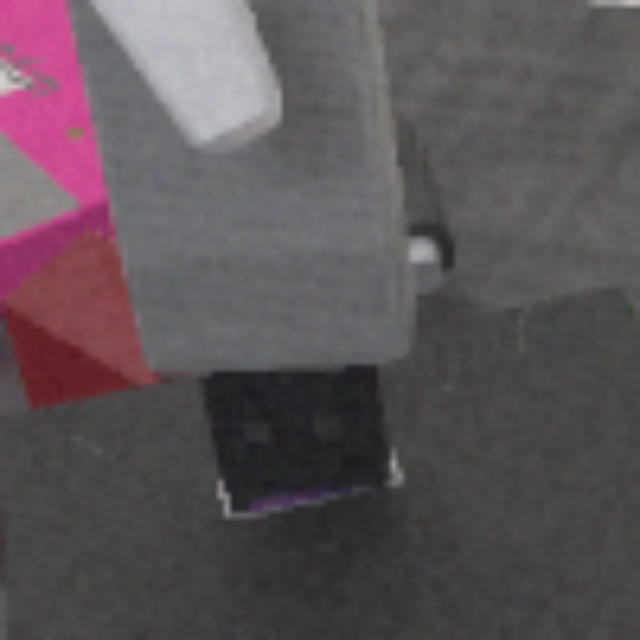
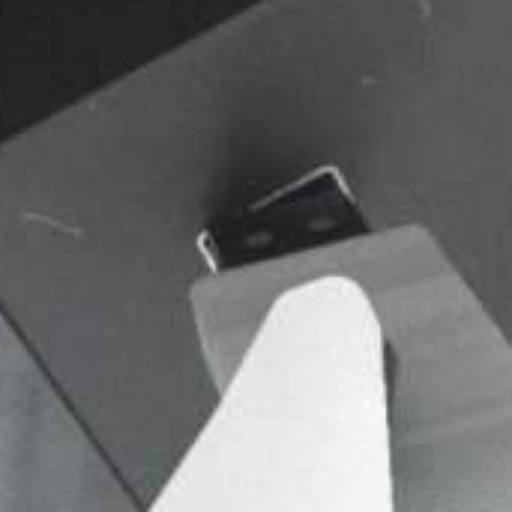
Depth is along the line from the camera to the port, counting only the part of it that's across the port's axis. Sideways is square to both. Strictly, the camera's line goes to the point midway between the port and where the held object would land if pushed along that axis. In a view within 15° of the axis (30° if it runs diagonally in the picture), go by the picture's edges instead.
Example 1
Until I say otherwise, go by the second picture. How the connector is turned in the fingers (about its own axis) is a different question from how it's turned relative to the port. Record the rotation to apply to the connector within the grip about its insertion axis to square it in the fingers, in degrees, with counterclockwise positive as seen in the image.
+15°
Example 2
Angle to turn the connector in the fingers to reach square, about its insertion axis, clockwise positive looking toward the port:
-15°
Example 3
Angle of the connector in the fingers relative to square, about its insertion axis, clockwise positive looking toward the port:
+15°
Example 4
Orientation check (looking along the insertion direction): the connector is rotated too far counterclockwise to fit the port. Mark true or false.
False
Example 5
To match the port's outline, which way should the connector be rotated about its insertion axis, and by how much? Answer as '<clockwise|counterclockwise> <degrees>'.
counterclockwise 16
